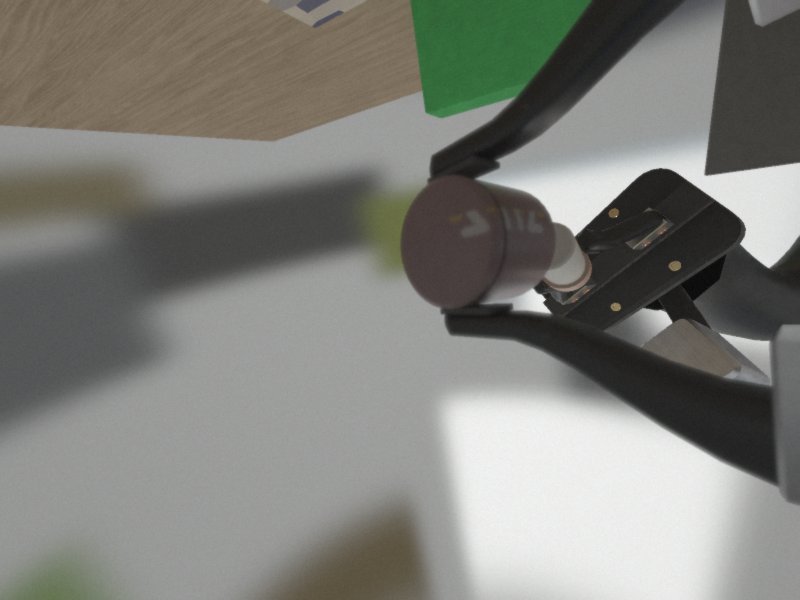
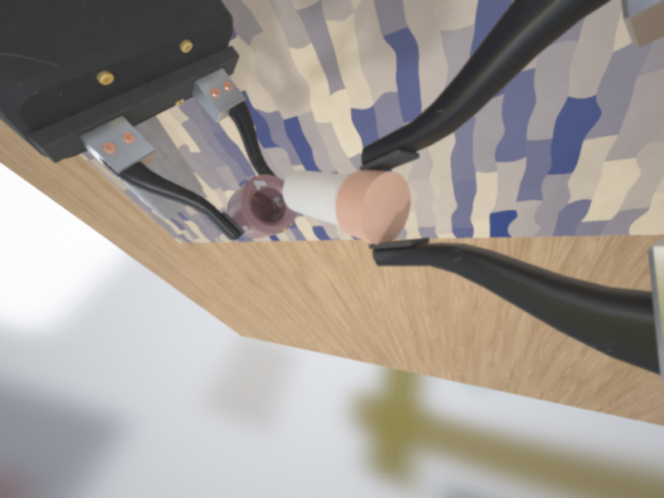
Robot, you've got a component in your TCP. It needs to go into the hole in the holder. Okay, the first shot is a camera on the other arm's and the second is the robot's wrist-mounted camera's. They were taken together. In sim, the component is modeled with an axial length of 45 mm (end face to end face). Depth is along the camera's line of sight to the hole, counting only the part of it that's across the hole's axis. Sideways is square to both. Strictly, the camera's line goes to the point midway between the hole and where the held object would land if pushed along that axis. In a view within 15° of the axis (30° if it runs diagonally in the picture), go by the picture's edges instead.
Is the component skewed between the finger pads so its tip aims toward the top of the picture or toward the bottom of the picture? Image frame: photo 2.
up
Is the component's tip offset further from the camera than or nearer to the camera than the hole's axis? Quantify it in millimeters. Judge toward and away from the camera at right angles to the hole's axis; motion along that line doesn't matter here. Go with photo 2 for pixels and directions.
0 mm
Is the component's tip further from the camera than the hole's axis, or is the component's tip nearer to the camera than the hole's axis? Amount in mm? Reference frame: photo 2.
0 mm
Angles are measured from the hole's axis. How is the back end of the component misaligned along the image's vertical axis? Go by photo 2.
Tilted down
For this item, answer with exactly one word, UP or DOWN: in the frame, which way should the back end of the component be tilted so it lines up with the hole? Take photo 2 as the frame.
UP
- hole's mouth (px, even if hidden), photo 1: (501, 245)
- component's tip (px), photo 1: (547, 245)
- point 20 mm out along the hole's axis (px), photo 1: (538, 245)
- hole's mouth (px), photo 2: (271, 204)
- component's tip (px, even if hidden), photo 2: (300, 191)
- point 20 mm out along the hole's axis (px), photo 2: (290, 194)
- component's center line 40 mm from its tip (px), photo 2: (374, 206)
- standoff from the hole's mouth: 27 mm
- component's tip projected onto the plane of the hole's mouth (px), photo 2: (272, 204)
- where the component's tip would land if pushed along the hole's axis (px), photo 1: (499, 244)
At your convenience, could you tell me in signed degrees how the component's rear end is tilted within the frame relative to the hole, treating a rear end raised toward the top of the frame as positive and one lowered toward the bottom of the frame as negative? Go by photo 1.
-13.4°
